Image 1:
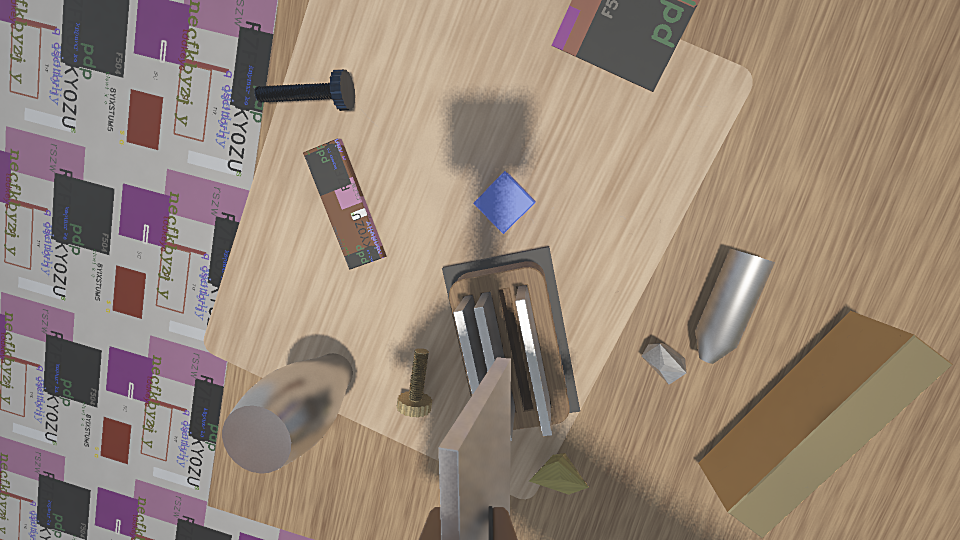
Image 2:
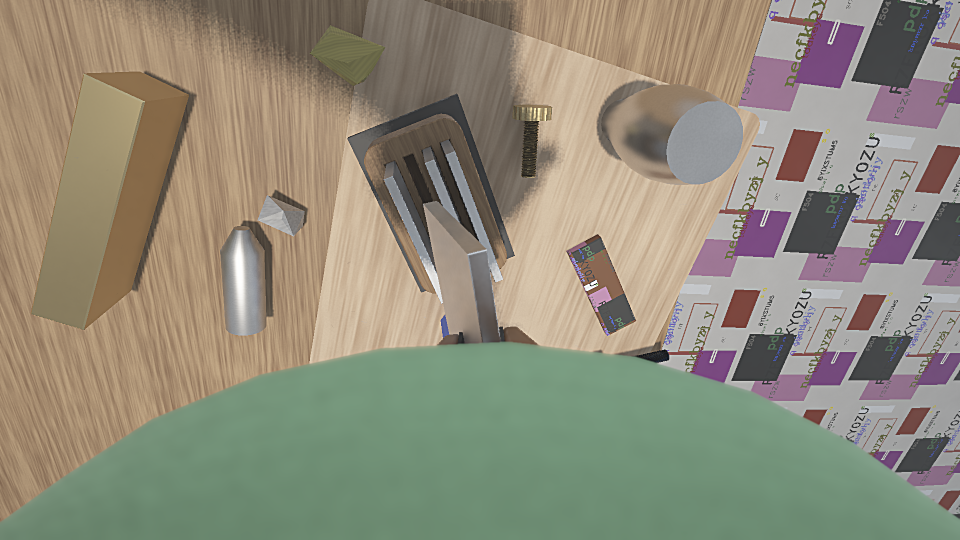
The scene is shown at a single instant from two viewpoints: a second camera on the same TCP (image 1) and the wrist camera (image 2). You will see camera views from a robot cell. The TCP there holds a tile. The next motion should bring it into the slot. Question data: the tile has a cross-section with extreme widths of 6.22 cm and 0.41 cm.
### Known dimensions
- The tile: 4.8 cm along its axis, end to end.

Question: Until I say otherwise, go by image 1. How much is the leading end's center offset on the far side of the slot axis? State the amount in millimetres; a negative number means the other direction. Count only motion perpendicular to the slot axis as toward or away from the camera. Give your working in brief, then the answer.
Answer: Image 1: leading end at [503, 454], slot at [516, 351]
Image 2: leading end at [448, 298], slot at [434, 217]
Let g be the gap along the axis, d the offset away from image 1's camera, and s the offset to the right in image 1
s ≈ 0.4 mm
In image 1 it looks 31.2 mm out along the axis: 0.33 g + 0.94 d = 31.2
In image 2 it looks 25.6 mm out along the axis: 0.3 g - 0.95 d - 0.1 s = 25.6
Solving: g = 90.2 mm, d = 1.5 mm
Answer: +1.5

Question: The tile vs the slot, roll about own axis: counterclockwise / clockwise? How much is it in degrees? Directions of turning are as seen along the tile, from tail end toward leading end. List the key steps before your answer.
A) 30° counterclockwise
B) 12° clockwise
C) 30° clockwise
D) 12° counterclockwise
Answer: Across its leading end, its midline runs from [497, 453] to [510, 455]
Matched to the slot, that would run from [497, 454] to [510, 453]
So it's rolled about 12° clockwise
Answer: B

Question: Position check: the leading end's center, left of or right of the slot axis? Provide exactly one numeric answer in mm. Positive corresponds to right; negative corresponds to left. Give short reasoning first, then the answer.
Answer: Leading end at [503, 454], slot at [516, 351]
Gap along the axis ≈ 89.8 mm
Pushed straight in, it lands at [516, 353]
Its miss has a component of 0.9 px right
Scale that way ≈ 2.04 px/mm
Offset = 0.9 / 2.04 = 0.4 mm
Answer: +0.4

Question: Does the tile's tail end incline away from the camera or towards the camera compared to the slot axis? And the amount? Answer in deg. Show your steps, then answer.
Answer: If it were straight, the tile would be seen about 31° from end-on
It's seen about 35° from end-on
Its tail end leans 35 - 31 = 4° away from the camera, so its leading end points towards the camera
Answer: 4° away

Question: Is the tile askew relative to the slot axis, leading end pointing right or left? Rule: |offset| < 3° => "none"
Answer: right

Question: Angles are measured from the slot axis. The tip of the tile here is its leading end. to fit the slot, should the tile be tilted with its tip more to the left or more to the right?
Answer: left
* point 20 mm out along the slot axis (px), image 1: [514, 365]
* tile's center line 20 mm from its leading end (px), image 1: [486, 497]
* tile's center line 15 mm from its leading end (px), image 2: [460, 318]
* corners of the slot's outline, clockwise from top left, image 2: [403, 157], [413, 153], [461, 269], [452, 272]
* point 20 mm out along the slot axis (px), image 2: [436, 230]
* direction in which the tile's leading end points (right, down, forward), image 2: [-0.30, -0.35, 0.89]
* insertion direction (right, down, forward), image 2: [-0.15, -0.42, 0.90]
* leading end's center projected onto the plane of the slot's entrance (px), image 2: [433, 214]

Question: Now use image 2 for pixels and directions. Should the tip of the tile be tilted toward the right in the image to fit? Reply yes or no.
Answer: yes
